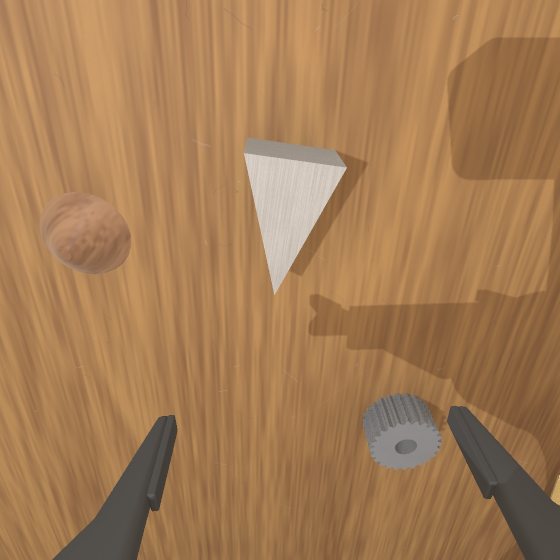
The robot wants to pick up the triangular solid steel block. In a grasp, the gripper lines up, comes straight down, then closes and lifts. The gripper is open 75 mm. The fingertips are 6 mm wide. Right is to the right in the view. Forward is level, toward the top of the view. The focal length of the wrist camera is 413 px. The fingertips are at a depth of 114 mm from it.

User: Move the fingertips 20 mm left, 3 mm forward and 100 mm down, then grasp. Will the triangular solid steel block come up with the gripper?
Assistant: Yes
